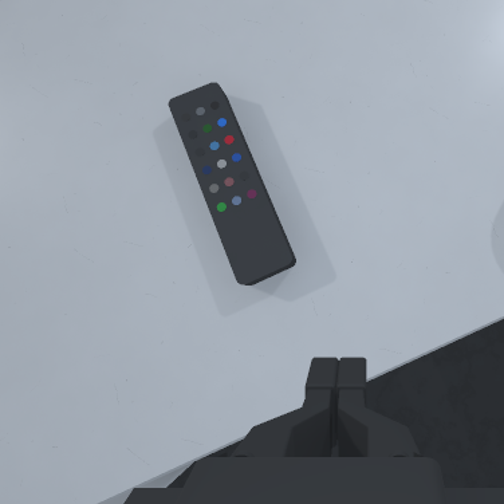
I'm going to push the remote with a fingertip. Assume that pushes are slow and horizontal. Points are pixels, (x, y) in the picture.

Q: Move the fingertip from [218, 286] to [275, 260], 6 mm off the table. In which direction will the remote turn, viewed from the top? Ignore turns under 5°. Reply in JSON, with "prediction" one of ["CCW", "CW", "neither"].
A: {"prediction": "CCW"}
